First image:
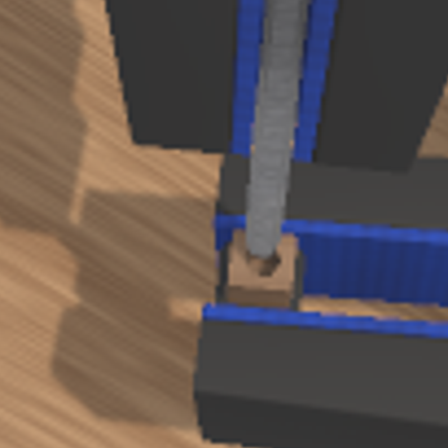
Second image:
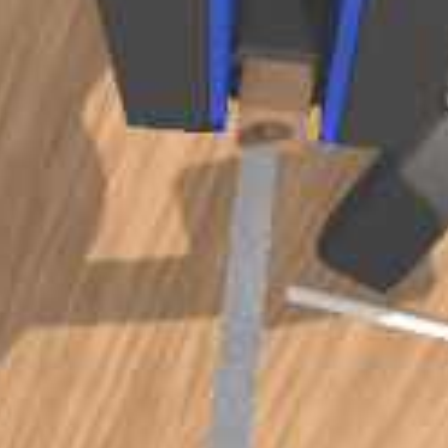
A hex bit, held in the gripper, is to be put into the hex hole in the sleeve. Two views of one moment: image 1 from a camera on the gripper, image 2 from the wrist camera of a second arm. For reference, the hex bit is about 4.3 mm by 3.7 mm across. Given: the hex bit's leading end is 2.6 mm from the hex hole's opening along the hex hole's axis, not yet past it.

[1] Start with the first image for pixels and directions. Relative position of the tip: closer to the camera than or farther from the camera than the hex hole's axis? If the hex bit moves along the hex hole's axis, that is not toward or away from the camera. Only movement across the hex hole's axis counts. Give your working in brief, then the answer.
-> The first image: tip at [262, 242], hex hole at [262, 259]
The second image: tip at [259, 153], hex hole at [271, 131]
Let g be the gap along the axis, d the offset away from the first image's camera, and s the offset to the right in the first image
s ≈ -0.3 mm
In the first image it looks 2.0 mm out along the axis: 0.39 g + 0.92 d = 2.0
In the second image it looks 2.4 mm out along the axis: 0.86 g - 0.51 s = 2.4
Solving: g = 2.6 mm, d = 1.1 mm
Answer: Farther
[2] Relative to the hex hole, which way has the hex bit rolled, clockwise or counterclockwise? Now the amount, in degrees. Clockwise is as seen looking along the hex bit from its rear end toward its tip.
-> Unclear from this view: probably between 7° clockwise and 23° counterclockwise. A closer look or another angle would help.
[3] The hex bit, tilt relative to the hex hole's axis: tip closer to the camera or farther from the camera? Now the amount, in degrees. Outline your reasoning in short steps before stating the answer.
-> If it were straight, the hex bit would be seen about 23° from end-on
It's seen about 23° from end-on
Its rear end leans 23 - 23 = 0°
Answer: 0°
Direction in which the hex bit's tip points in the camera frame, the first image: [-0.06, 0.56, 0.83]
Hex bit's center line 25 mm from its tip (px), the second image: [234, 395]
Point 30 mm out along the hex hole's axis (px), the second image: [243, 422]
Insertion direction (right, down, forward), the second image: [0.06, -0.78, 0.63]
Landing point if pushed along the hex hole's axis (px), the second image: [261, 131]
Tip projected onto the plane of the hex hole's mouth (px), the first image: [261, 251]
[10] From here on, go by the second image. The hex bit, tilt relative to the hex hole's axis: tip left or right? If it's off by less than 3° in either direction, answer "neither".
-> neither
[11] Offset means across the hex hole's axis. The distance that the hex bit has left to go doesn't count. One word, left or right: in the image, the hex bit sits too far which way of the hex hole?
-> left
